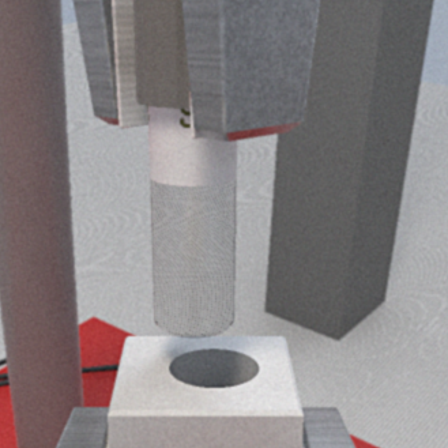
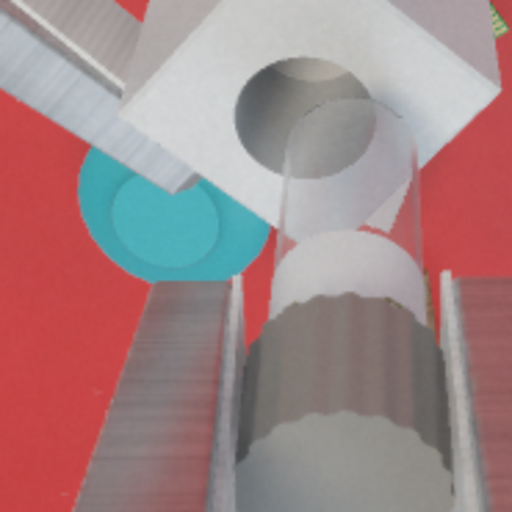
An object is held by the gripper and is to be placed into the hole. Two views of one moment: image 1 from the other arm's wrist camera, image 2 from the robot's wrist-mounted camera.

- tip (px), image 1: (194, 323)
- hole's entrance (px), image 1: (214, 367)
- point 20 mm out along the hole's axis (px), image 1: (214, 250)
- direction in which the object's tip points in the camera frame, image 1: [0.00, 0.93, 0.37]
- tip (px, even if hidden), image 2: (351, 149)
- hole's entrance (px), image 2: (304, 119)
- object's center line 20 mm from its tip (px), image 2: (348, 264)
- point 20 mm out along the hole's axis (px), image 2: (296, 226)
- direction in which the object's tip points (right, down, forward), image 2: [0.02, -0.49, 0.87]
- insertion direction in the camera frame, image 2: [0.02, -0.49, 0.87]
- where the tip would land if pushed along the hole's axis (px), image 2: (352, 119)
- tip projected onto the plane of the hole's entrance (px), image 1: (194, 357)

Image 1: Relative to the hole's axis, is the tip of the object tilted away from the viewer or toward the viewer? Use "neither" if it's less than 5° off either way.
neither

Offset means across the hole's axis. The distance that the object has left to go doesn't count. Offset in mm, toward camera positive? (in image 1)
-3.7 mm
